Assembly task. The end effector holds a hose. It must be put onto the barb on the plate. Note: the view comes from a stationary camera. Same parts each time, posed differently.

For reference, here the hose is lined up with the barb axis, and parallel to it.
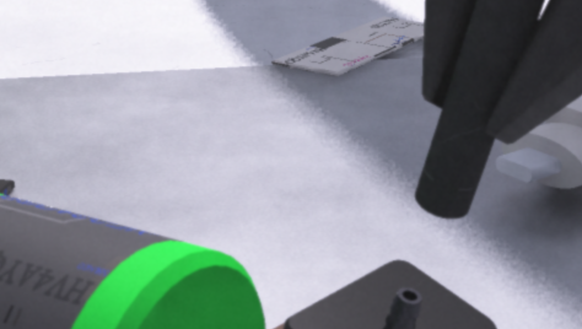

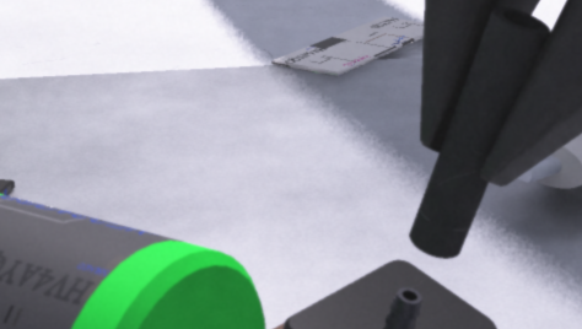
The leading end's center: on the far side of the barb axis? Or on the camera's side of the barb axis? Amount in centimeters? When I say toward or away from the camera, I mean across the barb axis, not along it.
0.3 cm to the far side

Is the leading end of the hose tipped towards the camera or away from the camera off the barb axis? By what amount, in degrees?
5.0° towards

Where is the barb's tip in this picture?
[409, 295]

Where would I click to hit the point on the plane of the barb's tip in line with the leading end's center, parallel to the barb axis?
[418, 288]

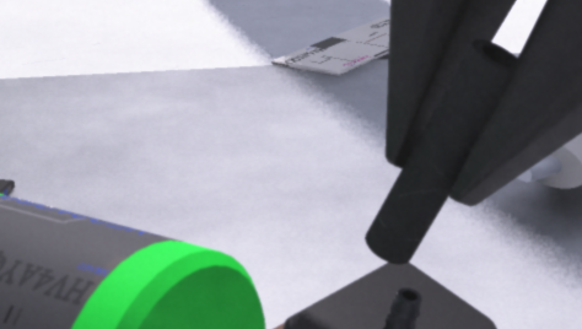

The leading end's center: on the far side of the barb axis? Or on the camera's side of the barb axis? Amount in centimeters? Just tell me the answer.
1.0 cm to the far side

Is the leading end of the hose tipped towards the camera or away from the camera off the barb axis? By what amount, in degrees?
2.4° towards

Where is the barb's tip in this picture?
[409, 295]

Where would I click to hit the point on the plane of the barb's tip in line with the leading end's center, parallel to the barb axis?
[384, 256]

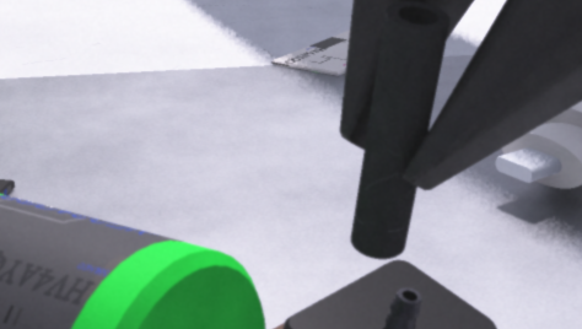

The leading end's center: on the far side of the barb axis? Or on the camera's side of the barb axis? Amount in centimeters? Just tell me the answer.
0.2 cm to the camera's side

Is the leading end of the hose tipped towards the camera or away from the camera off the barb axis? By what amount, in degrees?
2.4° away

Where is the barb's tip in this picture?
[409, 295]

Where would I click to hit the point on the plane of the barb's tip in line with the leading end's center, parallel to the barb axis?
[363, 288]

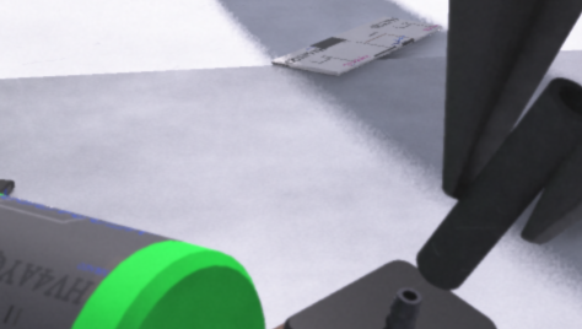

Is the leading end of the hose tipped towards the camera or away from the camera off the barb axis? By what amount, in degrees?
7.6° away

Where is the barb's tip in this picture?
[409, 295]

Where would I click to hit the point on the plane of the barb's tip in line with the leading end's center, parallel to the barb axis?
[428, 300]

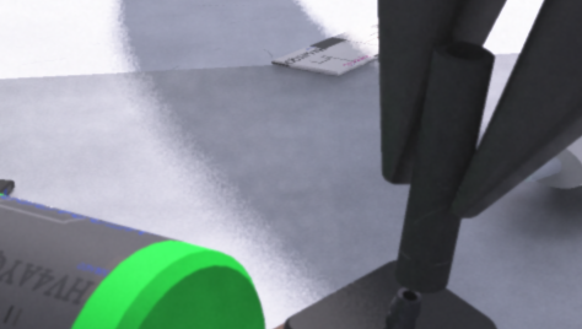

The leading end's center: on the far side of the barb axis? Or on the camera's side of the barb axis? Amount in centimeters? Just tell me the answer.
0.1 cm to the camera's side

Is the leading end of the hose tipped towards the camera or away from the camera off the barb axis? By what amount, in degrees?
2.4° towards

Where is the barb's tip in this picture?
[409, 295]

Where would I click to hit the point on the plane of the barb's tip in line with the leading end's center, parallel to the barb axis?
[414, 299]

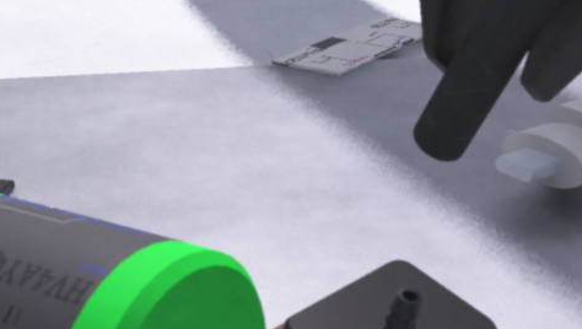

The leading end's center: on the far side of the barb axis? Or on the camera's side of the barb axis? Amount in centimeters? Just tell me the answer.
0.9 cm to the far side

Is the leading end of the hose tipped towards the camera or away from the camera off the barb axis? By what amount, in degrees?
12.6° away

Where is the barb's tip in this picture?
[409, 295]

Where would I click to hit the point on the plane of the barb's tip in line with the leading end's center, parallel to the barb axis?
[398, 262]
